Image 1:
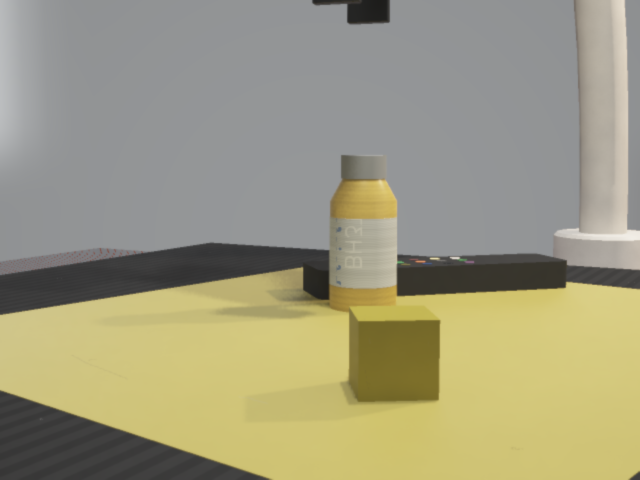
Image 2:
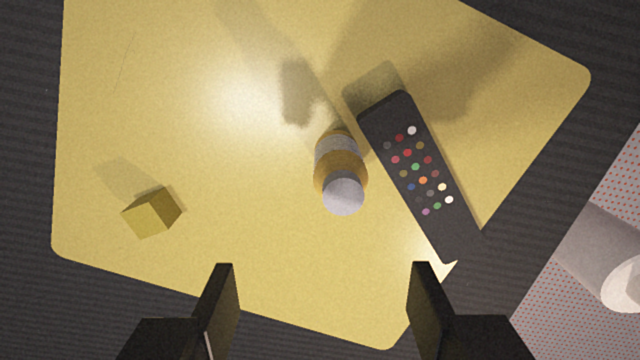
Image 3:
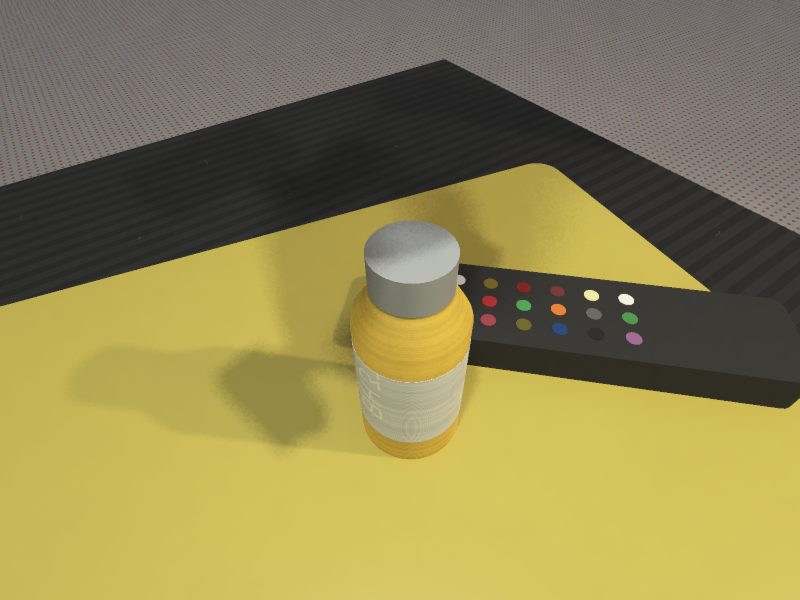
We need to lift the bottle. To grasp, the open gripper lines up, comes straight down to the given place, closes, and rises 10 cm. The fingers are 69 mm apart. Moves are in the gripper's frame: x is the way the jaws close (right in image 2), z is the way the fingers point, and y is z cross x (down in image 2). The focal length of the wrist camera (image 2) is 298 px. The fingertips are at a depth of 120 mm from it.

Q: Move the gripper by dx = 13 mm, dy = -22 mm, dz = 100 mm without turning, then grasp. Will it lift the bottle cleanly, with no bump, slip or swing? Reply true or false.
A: false

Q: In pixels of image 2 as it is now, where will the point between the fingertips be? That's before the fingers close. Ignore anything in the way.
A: [340, 153]

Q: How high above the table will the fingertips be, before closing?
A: 77 mm

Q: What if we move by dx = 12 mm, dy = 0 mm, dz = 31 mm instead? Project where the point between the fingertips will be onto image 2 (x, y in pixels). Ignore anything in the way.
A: [346, 240]

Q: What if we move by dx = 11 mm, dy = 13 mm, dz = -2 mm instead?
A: [350, 313]

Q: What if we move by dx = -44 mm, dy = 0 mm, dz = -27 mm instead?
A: [185, 349]

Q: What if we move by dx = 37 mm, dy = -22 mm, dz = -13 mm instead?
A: [433, 264]
